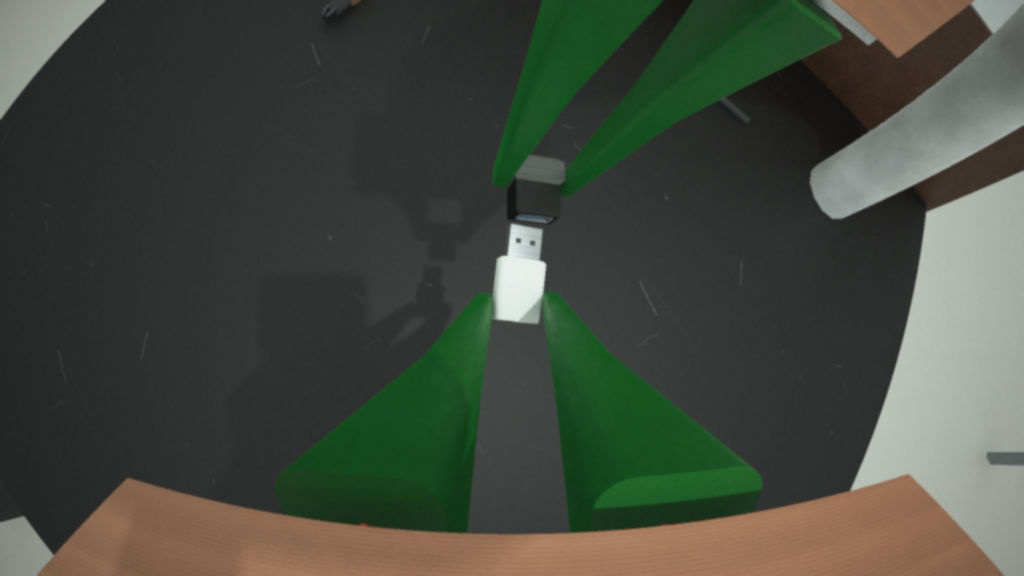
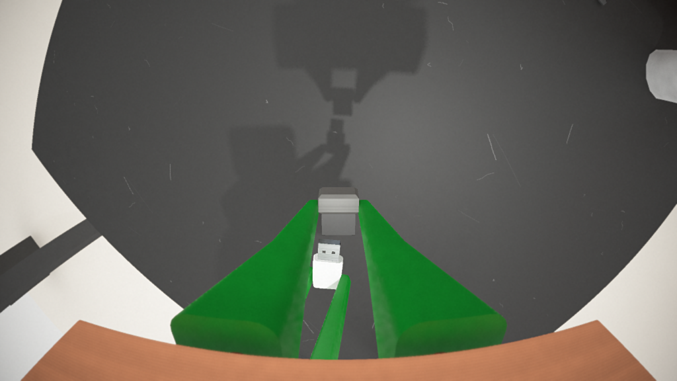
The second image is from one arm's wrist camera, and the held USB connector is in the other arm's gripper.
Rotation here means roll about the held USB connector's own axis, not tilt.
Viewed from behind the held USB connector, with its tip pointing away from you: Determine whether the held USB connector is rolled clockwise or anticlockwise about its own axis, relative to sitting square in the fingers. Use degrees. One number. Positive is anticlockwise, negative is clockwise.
-18
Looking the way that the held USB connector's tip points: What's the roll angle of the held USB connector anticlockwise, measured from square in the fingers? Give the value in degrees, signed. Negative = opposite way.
-18
